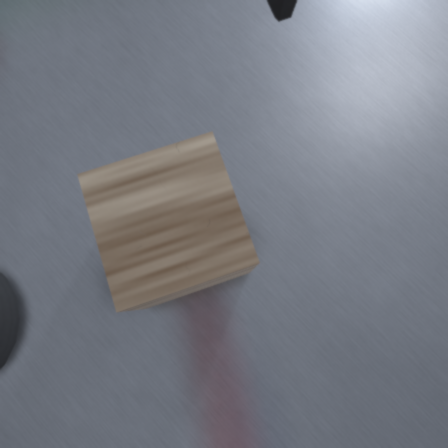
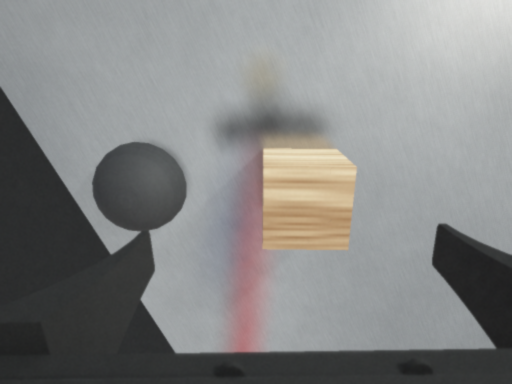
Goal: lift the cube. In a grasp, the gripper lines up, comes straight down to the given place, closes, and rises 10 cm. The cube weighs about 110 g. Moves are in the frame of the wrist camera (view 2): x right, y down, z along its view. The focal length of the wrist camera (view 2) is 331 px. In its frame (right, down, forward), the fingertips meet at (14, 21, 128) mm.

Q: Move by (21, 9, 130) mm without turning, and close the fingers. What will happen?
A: It's held firmly, and lifts cleanly.

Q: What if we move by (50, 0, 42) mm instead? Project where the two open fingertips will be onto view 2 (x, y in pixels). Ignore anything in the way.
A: (273, 236) and (487, 231)

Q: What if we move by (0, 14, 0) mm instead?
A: (152, 286) and (434, 280)
